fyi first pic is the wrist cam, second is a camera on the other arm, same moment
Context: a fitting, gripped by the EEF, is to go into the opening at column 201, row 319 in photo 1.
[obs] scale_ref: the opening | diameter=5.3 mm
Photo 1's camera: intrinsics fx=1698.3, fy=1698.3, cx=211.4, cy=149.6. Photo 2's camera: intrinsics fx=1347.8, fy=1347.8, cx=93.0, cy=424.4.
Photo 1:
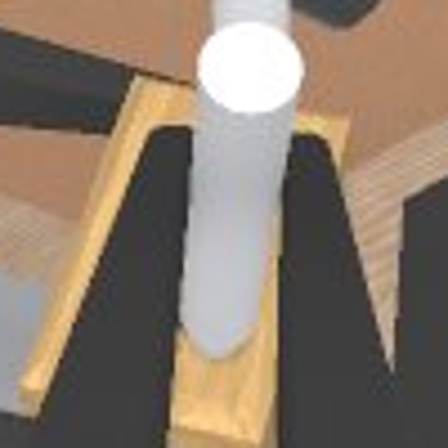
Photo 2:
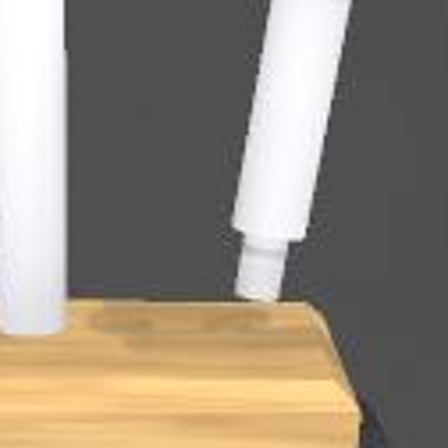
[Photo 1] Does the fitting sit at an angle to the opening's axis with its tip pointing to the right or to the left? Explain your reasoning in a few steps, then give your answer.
Tip at (216, 337)
50 mm back along its center line: (241, 135)
If it were straight, that would be at (209, 60)
The difference has a component of 29.5 px to the right
At about 11.52 px/mm, that's 29.5 / 11.52 = 2.6 mm
Its back end leans asin(2.6 / 50) = 3° that way, so its tip points to the left
So: left
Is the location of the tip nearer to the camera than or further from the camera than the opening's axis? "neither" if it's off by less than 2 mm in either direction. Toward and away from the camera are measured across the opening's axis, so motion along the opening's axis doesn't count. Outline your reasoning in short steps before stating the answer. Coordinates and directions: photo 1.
Photo 1: tip at (216, 337), opening at (201, 319)
Photo 2: tip at (256, 295), opening at (228, 325)
Let g be the gap along the axis, d the offset away from photo 1's camera, and s the offset to the right in photo 1
s ≈ 1.7 mm
In photo 1 it looks -2.1 mm out along the axis: 0.5 g + 0.87 d - 0.01 s = -2.1
In photo 2 it looks 3.5 mm out along the axis: 0.93 g - 0.14 d + 0.33 s = 3.5
Solving: g = 2.6 mm, d = -3.9 mm
So: nearer
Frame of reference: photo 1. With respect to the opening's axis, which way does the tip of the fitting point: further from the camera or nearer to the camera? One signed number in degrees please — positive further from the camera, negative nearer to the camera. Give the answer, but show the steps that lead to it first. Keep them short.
If it were straight, the fitting would be seen about 29° from end-on
It's seen about 20° from end-on
Its back end leans 29 - 20 = 9° nearer to the camera, so its tip points further from the camera
So: 9
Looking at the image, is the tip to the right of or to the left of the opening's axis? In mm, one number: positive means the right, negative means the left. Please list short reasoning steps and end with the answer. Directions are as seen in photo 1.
Tip at (216, 337), opening at (201, 319)
Gap along the axis ≈ 2.6 mm
Pushed straight in, it lands at (216, 349)
Its miss has a component of 14.5 px to the right
Scale that way ≈ 8.78 px/mm
Offset = 14.5 / 8.78 = 1.7 mm
So: 1.7
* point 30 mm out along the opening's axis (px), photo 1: (195, 170)
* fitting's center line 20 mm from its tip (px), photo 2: (288, 119)
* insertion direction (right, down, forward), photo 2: [0.00, 0.90, 0.43]
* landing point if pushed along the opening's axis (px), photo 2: (254, 316)
